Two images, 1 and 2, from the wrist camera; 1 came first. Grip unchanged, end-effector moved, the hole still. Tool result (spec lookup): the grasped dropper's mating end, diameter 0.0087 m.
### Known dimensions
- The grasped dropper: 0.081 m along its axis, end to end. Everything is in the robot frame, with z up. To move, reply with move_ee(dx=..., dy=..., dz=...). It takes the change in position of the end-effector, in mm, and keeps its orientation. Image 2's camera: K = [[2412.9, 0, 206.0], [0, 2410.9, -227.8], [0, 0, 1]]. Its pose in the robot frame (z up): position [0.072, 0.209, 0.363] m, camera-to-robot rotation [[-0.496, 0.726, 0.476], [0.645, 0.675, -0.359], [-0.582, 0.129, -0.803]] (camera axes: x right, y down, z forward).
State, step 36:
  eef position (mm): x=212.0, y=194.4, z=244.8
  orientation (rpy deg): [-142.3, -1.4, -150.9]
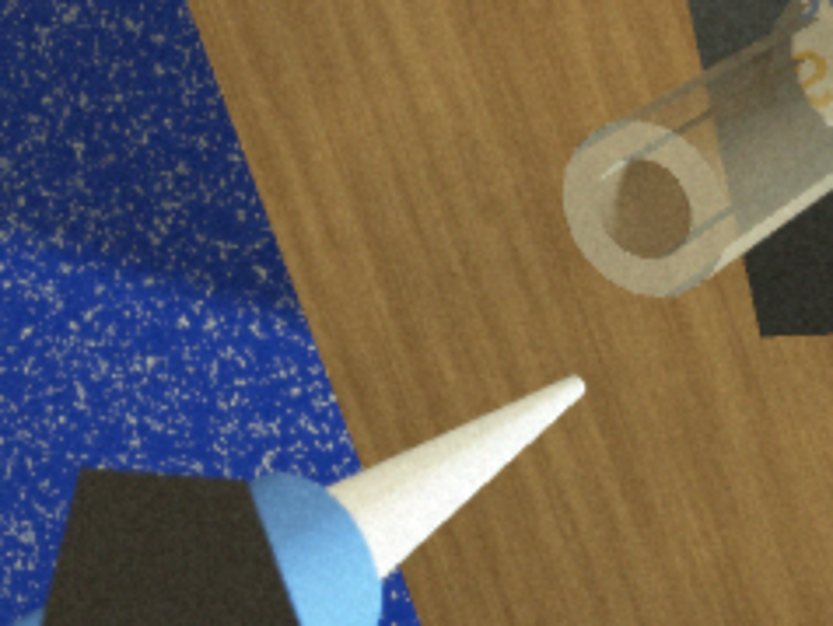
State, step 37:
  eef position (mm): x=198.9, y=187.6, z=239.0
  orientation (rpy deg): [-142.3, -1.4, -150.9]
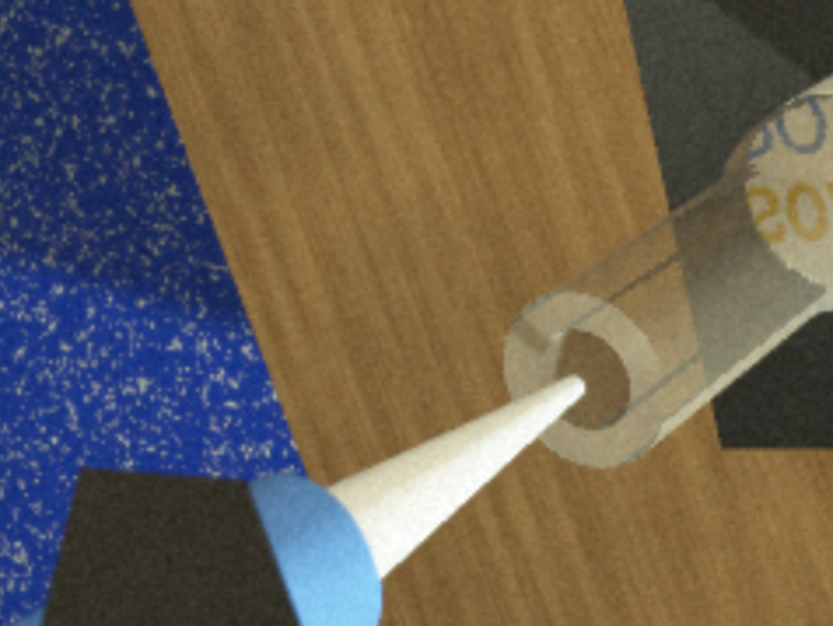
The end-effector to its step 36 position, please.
move_ee(dx=13.1, dy=6.8, dz=5.8)
